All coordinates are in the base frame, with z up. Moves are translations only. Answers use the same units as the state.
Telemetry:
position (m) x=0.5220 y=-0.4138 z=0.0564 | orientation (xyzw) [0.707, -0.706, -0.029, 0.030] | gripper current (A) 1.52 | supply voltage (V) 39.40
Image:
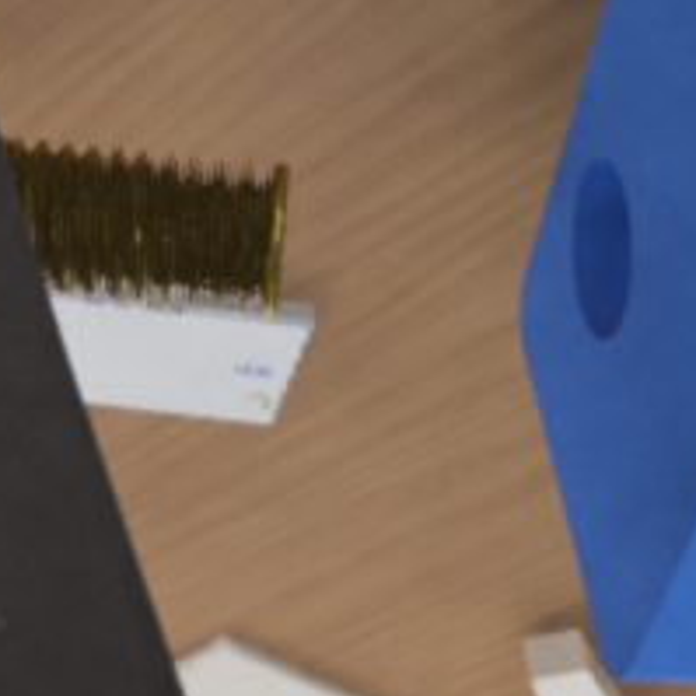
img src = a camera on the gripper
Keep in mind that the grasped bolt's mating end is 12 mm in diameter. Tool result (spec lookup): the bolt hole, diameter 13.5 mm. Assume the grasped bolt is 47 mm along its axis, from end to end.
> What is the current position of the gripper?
x=0.5220 y=-0.4138 z=0.0564
